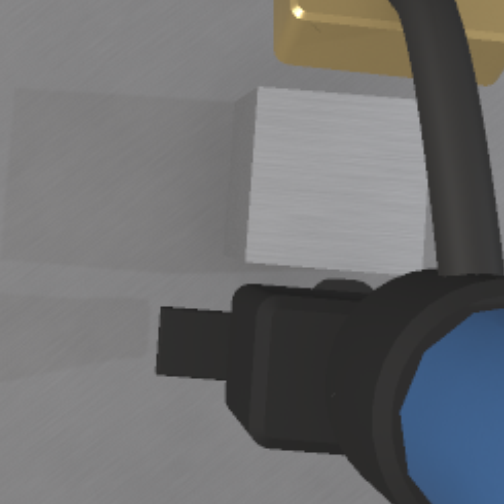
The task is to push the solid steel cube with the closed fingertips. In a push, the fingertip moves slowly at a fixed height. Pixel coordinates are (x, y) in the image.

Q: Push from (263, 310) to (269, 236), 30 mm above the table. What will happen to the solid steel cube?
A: It slides, and turns clockwise by about 10° (seen from above).
